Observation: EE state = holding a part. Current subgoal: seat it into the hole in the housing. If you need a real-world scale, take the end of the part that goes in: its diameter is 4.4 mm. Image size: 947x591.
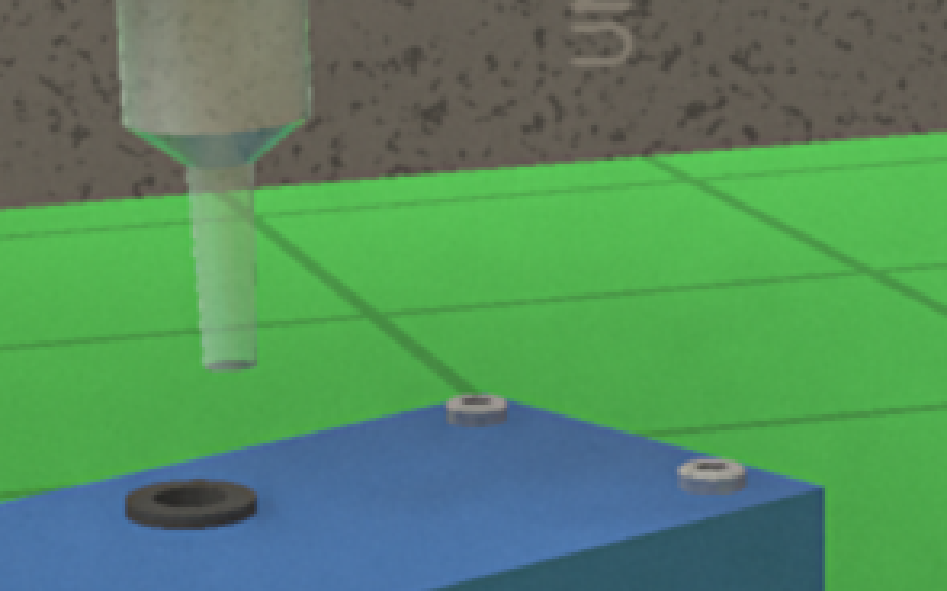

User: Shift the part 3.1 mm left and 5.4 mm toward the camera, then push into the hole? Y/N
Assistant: No. That move goes the wrong way. Shift the part 3.1 mm left and 5.4 mm away from the camera. Then slide it straight in.
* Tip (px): (230, 365)
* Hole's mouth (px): (190, 497)
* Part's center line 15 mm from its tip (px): (219, 146)
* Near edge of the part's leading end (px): (231, 371)
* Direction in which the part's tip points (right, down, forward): [0.07, 0.97, 0.25]
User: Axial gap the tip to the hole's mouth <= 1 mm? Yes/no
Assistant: No
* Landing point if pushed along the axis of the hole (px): (235, 517)
